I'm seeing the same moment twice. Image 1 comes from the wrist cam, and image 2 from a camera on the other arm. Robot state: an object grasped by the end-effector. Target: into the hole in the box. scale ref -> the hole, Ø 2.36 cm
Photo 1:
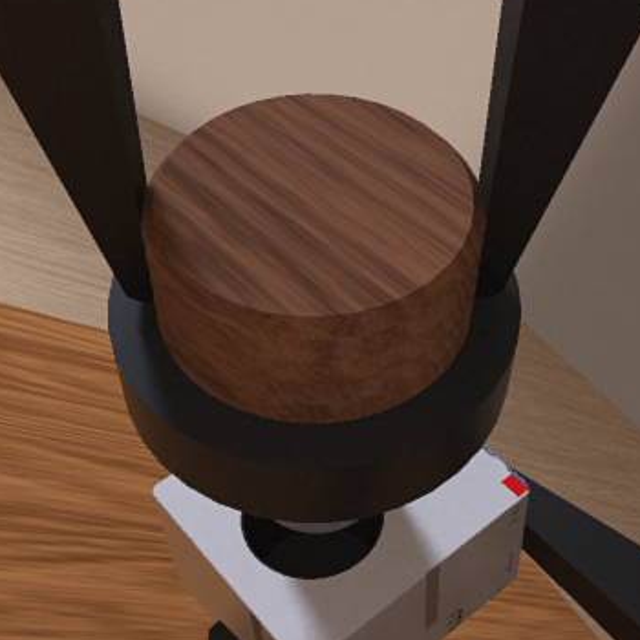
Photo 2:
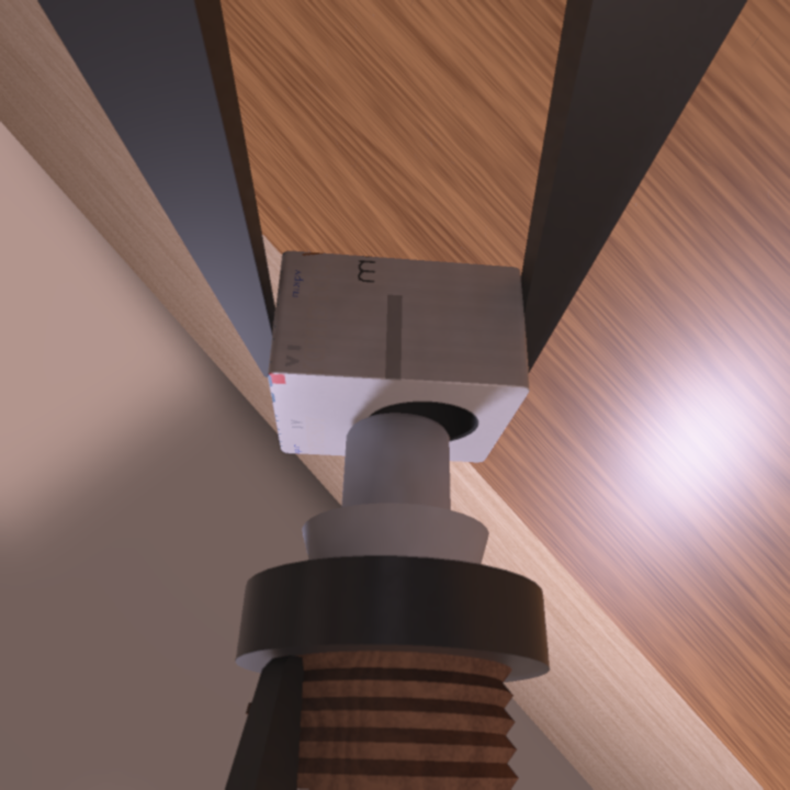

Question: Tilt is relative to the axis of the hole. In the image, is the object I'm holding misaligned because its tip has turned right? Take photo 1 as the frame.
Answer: No
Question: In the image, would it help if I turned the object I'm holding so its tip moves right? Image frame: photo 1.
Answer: Yes
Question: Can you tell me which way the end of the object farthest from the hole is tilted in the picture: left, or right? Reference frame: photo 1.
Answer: Right
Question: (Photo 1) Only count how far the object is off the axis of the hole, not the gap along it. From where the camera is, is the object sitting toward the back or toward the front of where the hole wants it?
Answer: back
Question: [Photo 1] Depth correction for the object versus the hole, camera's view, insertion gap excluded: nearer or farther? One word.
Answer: nearer
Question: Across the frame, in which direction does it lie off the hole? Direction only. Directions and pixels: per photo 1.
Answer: right
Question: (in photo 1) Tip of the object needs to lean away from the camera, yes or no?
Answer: No
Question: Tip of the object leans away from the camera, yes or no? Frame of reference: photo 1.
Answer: Yes
